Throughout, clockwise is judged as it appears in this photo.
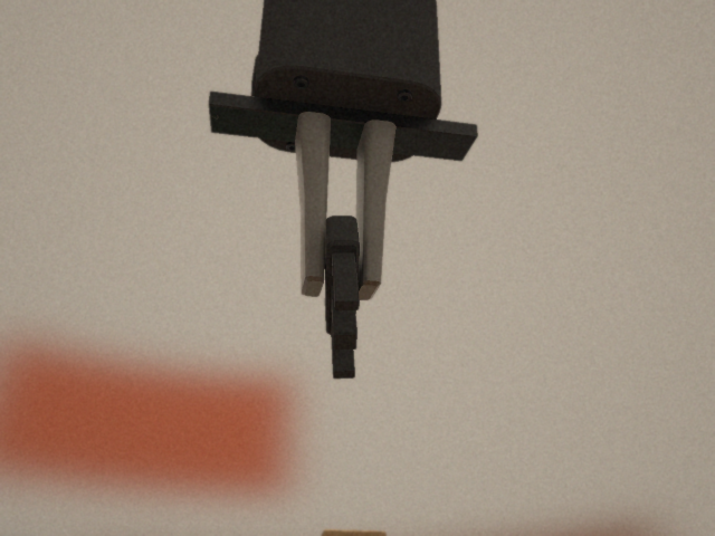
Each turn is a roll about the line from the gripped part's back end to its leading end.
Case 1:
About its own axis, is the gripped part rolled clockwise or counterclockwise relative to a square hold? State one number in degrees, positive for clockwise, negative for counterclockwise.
-7
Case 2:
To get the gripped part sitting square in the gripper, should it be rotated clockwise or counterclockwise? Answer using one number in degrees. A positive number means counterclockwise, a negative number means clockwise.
-7
